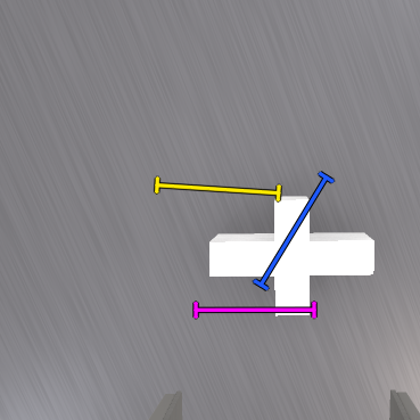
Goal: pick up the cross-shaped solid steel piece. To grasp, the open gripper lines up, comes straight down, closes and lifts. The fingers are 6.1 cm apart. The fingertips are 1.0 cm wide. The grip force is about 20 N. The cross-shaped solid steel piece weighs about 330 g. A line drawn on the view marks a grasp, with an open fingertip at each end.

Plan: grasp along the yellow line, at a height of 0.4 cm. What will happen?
A finger hits the cross-shaped solid steel piece on the way in.
